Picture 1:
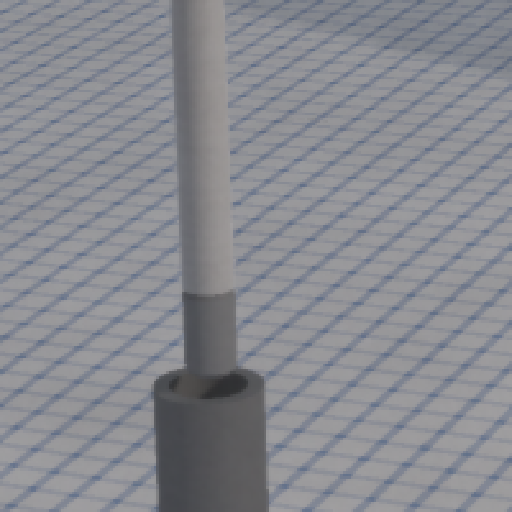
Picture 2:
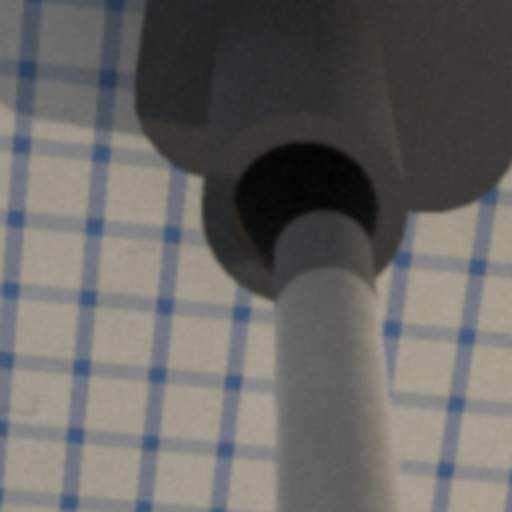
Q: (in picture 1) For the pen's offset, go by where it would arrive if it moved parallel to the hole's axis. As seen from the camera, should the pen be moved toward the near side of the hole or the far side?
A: far

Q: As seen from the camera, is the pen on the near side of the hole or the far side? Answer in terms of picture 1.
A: near
